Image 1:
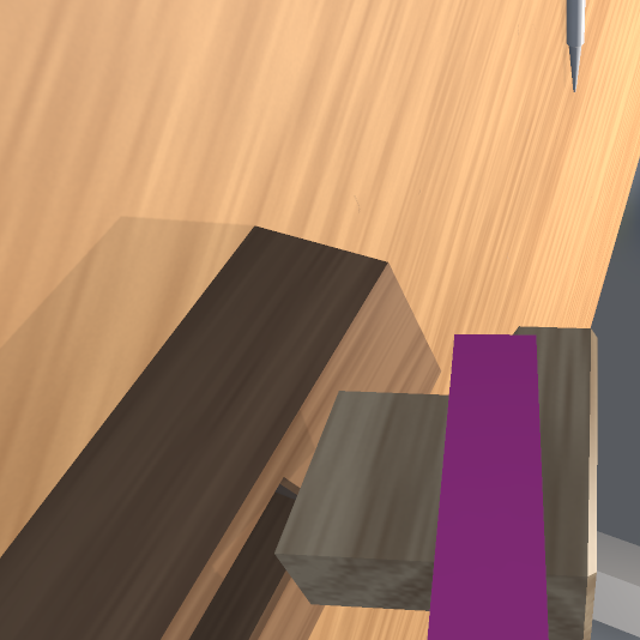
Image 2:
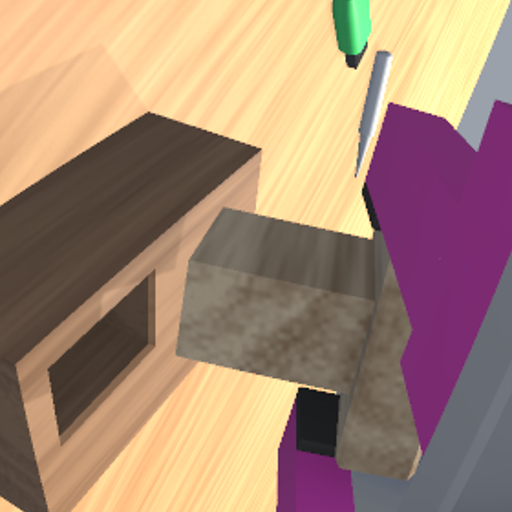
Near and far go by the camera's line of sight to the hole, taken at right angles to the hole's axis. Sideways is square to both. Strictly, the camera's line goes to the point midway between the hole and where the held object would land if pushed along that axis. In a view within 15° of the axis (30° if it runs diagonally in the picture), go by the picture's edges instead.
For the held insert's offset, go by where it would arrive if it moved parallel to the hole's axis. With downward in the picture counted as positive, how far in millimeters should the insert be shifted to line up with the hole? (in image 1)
+14.7 mm
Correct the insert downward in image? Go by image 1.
Yes
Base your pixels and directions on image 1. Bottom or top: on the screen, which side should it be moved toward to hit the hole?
bottom
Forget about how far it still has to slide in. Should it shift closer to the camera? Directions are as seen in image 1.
No
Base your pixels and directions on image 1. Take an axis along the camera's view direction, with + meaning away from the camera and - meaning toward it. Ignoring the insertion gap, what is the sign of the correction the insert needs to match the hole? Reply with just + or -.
+
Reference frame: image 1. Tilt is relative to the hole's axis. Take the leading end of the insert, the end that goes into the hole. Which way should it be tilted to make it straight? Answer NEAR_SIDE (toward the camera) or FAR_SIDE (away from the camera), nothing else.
FAR_SIDE
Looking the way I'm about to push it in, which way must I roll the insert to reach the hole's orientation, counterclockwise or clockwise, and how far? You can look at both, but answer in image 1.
Counterclockwise, 15°.
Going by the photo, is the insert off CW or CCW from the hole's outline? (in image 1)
It's off 15° CW.
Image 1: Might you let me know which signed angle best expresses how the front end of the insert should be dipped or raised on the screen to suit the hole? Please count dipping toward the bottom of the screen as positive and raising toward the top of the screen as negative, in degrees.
-17°
